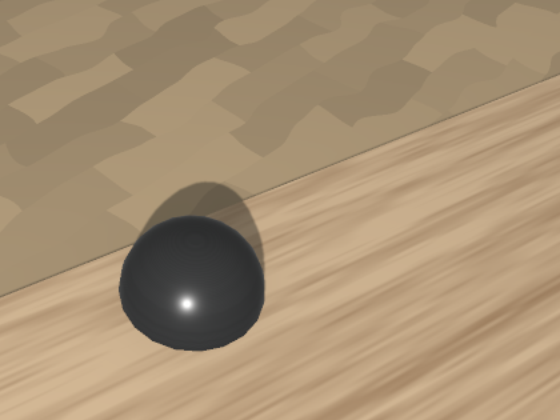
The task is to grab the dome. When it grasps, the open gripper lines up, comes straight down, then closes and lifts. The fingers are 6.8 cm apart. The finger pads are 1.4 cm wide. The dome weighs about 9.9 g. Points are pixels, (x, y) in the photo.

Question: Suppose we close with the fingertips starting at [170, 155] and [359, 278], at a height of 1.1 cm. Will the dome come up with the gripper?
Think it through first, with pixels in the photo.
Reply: Way in: clear.
Between the pads: nothing. They close 0.3 cm to the side of it.
Answer: No.
